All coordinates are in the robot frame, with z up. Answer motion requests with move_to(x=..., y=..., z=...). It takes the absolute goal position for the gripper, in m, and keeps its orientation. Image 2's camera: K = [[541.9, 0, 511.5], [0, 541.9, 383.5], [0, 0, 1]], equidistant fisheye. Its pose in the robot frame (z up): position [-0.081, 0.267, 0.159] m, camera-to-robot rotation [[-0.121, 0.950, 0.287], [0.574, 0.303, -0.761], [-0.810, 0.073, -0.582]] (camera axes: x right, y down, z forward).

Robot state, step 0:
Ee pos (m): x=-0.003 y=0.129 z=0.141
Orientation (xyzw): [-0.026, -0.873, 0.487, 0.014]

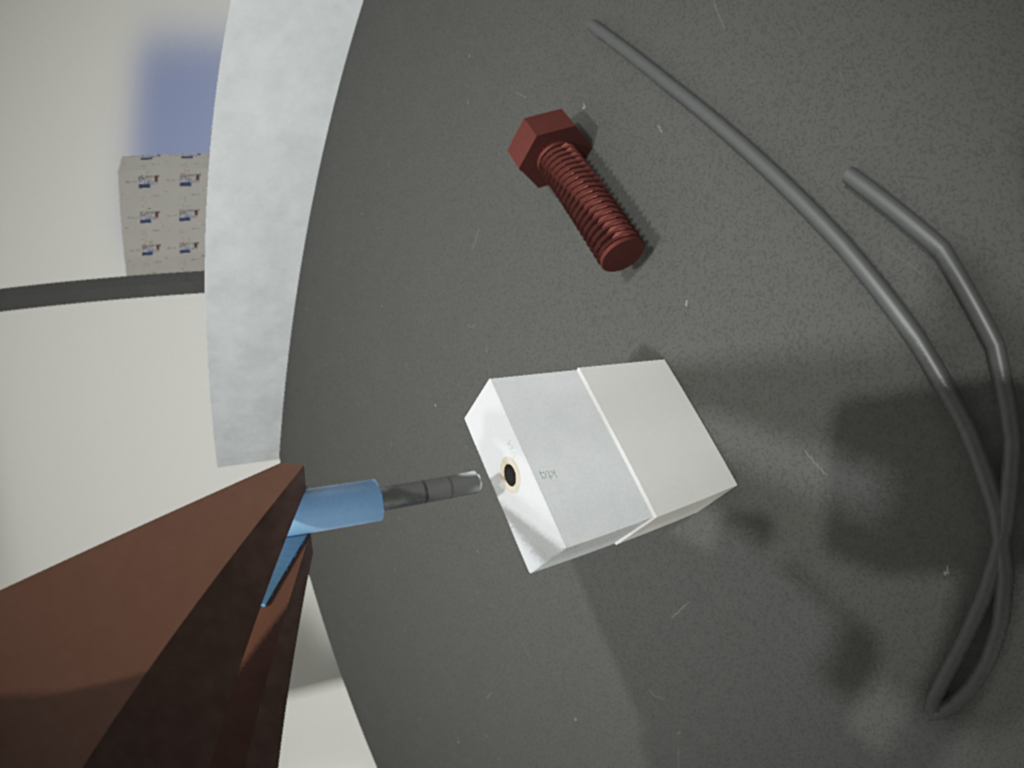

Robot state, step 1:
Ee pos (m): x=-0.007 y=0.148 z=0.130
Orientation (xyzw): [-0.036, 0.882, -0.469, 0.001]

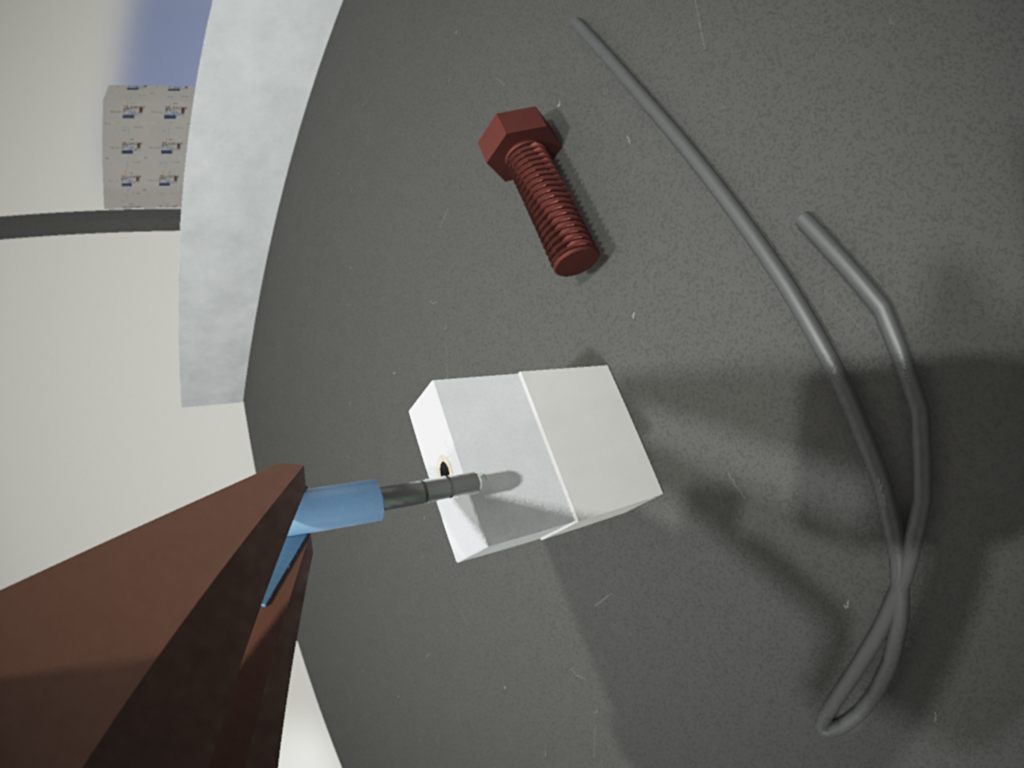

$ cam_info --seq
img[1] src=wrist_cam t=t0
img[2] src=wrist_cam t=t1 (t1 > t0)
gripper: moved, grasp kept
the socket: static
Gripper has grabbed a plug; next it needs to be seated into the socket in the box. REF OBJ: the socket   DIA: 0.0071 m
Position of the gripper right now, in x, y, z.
x=-0.007 y=0.148 z=0.130
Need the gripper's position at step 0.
x=-0.003 y=0.129 z=0.141
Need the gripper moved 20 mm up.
move_to(x=-0.007, y=0.148, z=0.150)
